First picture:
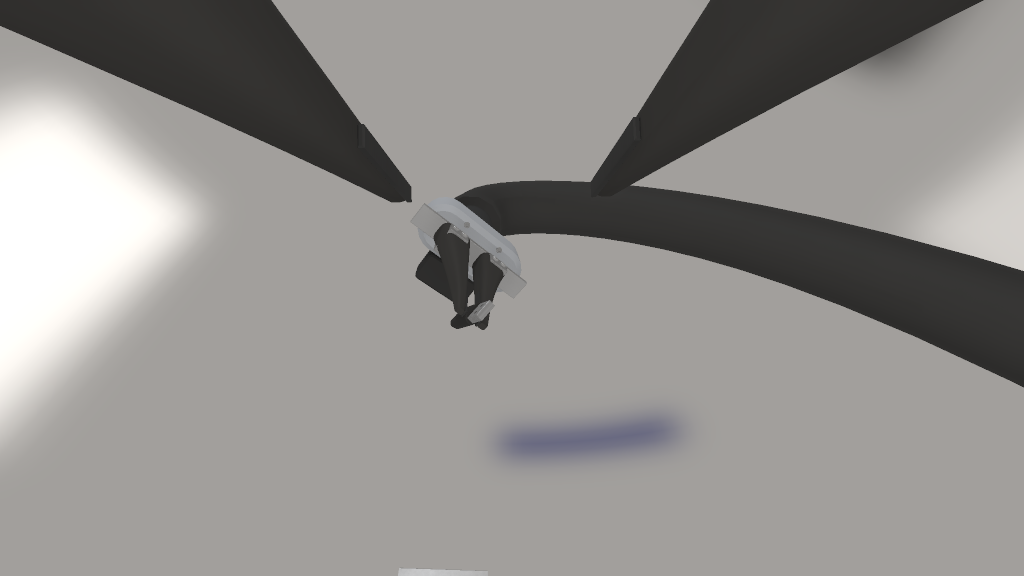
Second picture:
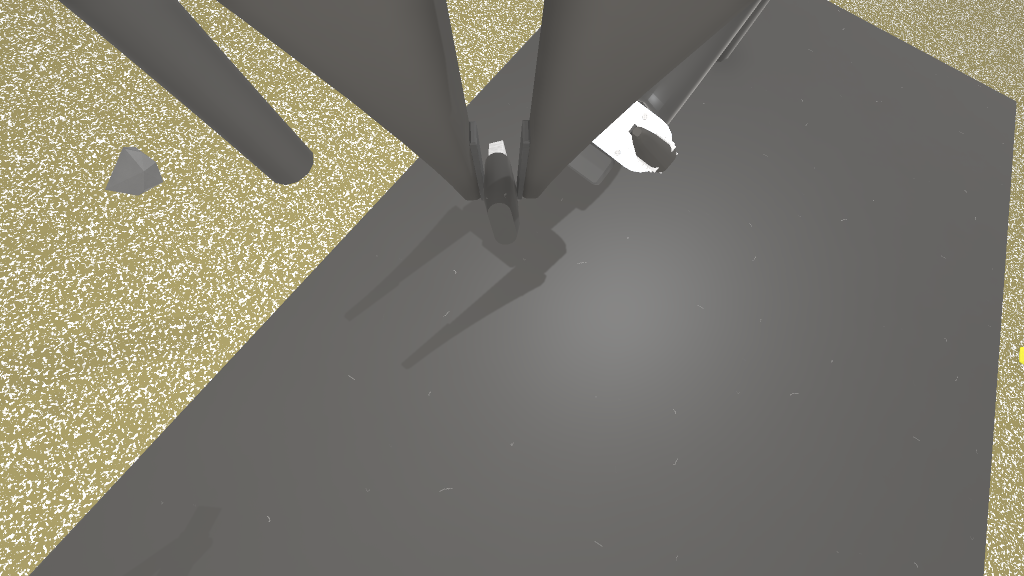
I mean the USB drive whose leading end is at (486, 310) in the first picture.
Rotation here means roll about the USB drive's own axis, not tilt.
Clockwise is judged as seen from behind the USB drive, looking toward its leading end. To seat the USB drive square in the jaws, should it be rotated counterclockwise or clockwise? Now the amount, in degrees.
12 deg clockwise
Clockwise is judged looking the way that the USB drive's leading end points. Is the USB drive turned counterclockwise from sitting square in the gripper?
Yes
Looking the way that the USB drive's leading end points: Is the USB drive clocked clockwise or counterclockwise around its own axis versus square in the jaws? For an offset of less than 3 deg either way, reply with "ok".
Counterclockwise
